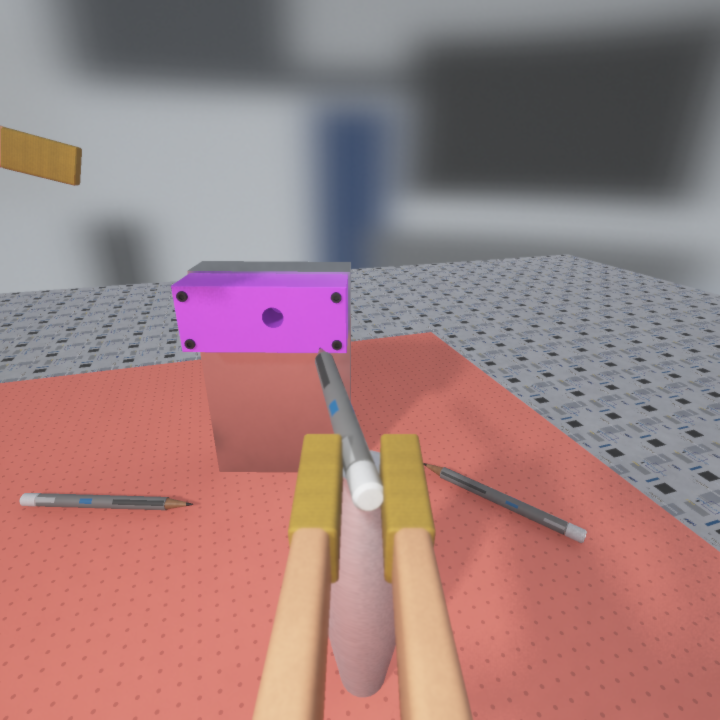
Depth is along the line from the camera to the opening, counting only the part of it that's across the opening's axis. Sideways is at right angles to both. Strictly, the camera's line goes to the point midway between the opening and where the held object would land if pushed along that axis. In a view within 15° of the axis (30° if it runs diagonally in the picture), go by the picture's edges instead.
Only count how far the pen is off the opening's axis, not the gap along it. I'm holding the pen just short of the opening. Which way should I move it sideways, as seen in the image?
Left.
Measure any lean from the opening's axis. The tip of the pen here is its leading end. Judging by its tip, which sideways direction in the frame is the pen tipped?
Left
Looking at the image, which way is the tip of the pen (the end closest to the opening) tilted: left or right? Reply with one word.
left
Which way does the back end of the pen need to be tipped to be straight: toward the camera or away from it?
The back end needs to be tipped away from the camera.
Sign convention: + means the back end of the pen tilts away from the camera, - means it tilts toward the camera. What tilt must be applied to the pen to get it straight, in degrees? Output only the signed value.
+8
